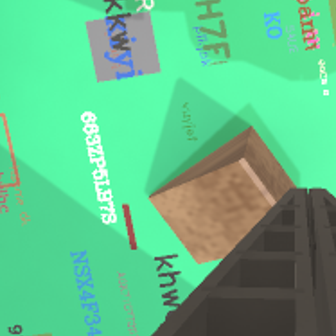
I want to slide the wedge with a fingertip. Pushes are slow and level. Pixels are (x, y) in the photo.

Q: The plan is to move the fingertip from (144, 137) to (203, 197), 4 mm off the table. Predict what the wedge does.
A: It slides, and turns counterclockwise by about 35° (seen from above).
